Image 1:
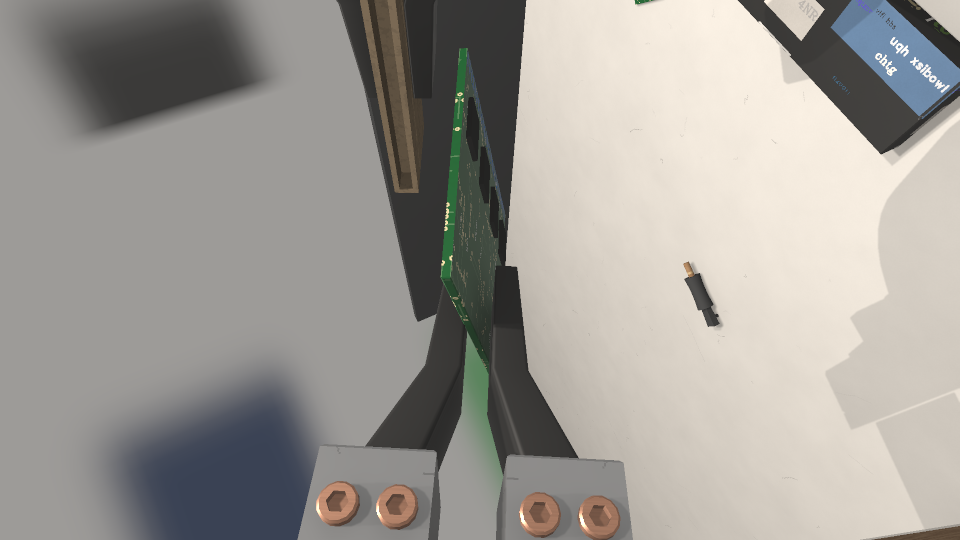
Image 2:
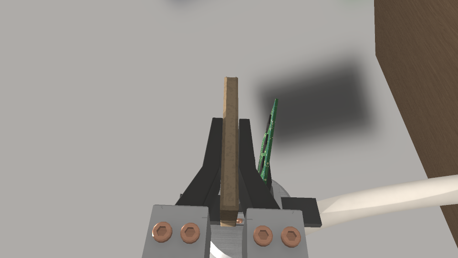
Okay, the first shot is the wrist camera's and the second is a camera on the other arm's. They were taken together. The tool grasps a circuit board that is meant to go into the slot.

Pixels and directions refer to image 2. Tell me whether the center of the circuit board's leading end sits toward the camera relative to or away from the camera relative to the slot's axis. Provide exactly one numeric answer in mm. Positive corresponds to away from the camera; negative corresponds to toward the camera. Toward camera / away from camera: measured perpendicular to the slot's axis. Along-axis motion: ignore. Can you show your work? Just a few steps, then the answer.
Image 2: leading end at [270, 140], slot at [229, 160]
Image 1: leading end at [486, 146], slot at [393, 107]
Let g be the gap along the axis, d the offset away from image 2's camera, and s the offset to the right in image 2
s ≈ 18.6 mm
In image 2 it looks -10.6 mm out along the axis: 0.44 g - 0.89 d + 0.15 s = -10.6
In image 1 it looks 5.2 mm out along the axis: 0.7 g + 0.66 d - 0.27 s = 5.2
Solving: g = 0.3 mm, d = 15.2 mm
=> +15.2
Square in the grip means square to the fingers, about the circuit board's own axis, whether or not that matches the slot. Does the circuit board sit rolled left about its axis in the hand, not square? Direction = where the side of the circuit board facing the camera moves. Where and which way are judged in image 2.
yes
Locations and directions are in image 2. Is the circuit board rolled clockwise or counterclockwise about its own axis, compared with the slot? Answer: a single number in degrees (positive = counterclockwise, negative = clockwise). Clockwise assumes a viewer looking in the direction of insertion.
+11
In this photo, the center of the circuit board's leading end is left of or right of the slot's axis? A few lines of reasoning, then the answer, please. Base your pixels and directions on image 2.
Leading end at [270, 140], slot at [229, 160]
Gap along the axis ≈ 0.2 mm
Pushed straight in, it lands at [271, 140]
Its miss has a component of 37.5 px right
Scale that way ≈ 2.02 px/mm
Offset = 37.5 / 2.02 = 18.6 mm
=> right
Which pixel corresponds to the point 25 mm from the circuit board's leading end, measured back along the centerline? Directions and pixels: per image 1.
[483, 232]
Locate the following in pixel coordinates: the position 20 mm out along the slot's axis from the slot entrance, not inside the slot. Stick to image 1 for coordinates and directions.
[385, 177]
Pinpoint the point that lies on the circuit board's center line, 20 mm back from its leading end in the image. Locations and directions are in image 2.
[264, 158]
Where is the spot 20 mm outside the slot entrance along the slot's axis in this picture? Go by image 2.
[228, 176]
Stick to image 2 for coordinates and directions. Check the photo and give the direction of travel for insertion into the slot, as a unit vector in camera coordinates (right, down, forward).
[0.02, -0.54, -0.84]
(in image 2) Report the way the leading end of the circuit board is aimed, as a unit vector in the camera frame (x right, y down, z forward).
[0.05, -0.53, -0.85]
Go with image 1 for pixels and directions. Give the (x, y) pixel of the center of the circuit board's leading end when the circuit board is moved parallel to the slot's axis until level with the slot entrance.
[486, 145]
